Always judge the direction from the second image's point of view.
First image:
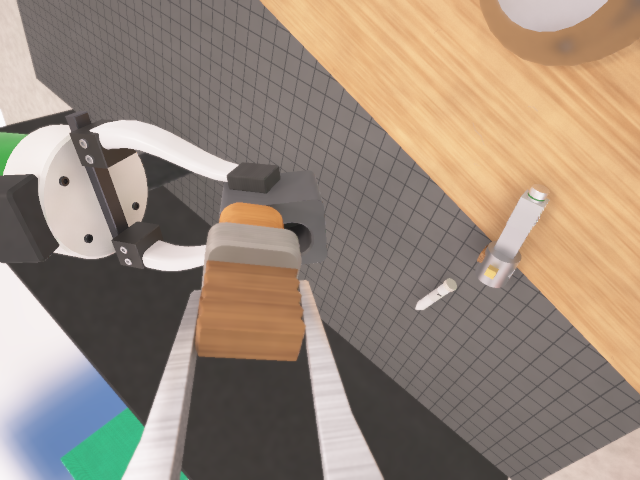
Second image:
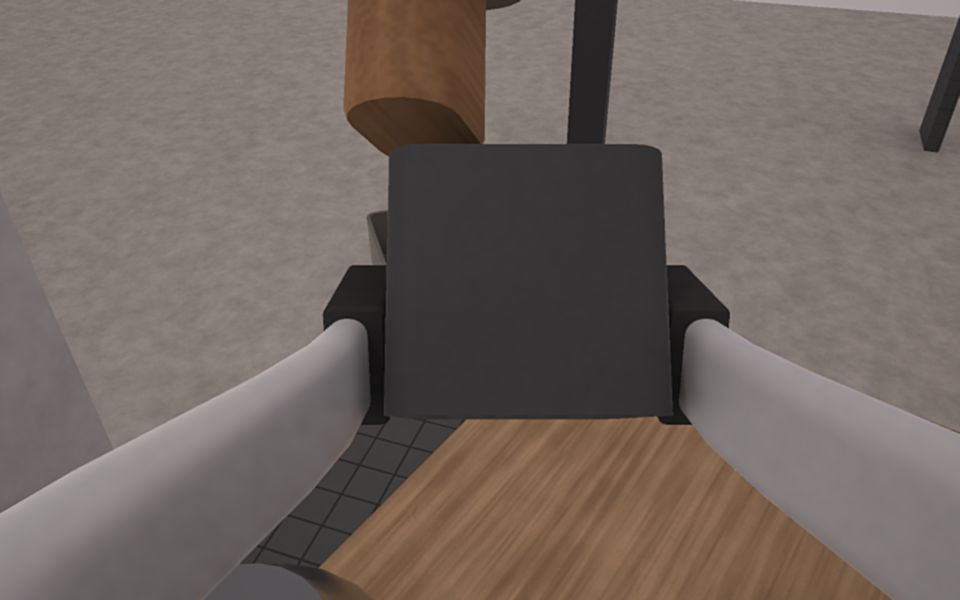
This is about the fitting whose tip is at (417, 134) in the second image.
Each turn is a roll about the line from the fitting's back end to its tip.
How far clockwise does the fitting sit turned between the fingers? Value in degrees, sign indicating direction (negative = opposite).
-13
